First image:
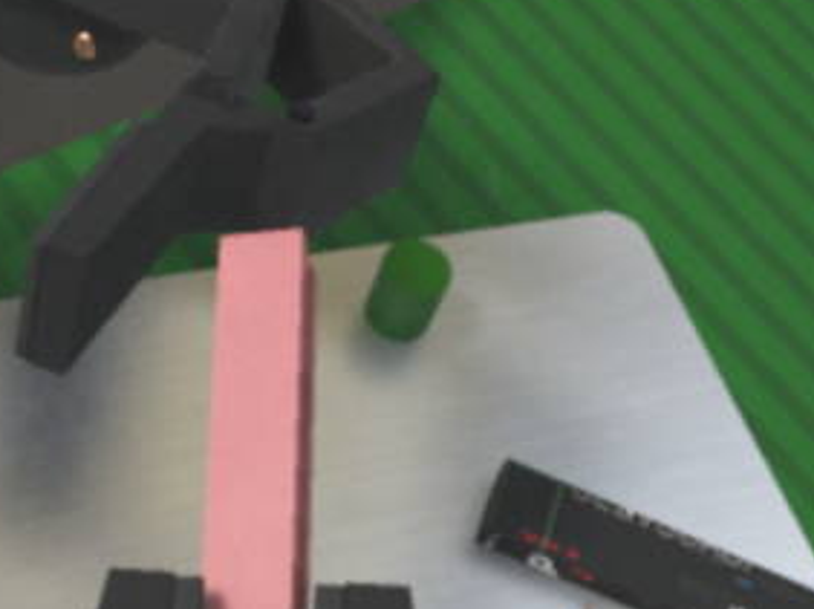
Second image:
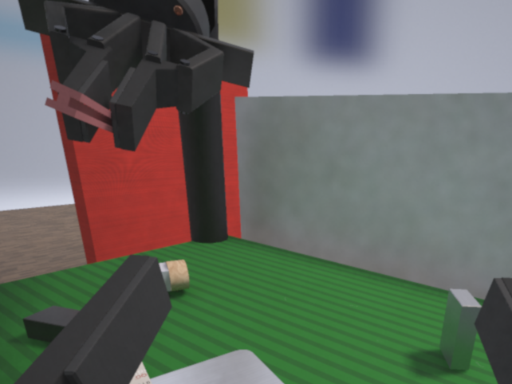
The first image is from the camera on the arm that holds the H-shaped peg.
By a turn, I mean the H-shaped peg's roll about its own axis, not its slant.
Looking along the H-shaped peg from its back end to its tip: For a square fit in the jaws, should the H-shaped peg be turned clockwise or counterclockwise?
clockwise
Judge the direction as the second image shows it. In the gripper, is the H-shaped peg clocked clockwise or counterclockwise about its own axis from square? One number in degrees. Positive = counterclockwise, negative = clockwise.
-14
